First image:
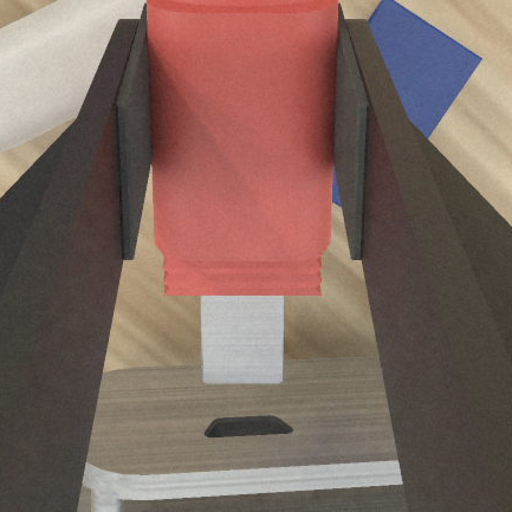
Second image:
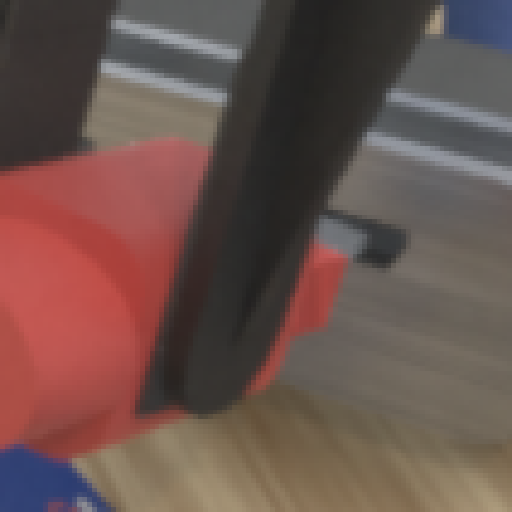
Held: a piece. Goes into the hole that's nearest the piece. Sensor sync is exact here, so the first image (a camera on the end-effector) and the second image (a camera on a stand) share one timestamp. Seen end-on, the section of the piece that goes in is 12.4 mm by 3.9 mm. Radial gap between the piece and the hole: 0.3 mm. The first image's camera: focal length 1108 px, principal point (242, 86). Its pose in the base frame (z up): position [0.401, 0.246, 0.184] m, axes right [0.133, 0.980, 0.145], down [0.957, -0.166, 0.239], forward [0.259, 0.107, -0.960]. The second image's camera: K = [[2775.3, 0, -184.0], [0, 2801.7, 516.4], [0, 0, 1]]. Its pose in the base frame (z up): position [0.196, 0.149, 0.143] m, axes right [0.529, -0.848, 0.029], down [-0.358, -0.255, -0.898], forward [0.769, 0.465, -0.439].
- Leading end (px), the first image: (242, 376)
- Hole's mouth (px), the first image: (247, 426)
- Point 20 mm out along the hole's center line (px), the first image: (251, 309)
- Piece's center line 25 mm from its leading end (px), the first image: (242, 230)
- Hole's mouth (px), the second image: (355, 238)
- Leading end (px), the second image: (322, 232)
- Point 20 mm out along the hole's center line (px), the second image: (263, 281)
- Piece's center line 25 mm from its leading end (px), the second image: (212, 264)
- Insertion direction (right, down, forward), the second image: [0.66, -0.31, 0.68]
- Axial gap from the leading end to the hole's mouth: 11.0 mm
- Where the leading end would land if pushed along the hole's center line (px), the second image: (371, 209)
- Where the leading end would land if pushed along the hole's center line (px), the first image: (240, 440)

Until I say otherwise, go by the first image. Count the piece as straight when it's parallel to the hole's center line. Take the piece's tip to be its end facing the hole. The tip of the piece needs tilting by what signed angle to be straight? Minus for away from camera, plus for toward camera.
+7°

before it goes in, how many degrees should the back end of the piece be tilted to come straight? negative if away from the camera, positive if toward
-7°

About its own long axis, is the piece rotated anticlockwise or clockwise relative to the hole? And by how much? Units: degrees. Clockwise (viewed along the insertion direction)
Clockwise, 8 degrees

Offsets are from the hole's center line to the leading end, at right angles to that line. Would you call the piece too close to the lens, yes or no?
Yes

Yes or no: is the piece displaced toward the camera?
Yes

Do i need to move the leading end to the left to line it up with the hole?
No

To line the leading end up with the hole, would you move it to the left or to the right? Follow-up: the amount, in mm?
Right, 1.0 mm

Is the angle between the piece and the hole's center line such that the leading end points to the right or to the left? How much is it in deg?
Right, 1 degree

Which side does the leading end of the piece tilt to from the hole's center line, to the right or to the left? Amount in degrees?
Right, 1 degree

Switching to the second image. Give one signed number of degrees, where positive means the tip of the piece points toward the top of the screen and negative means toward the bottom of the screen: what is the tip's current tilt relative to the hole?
-4
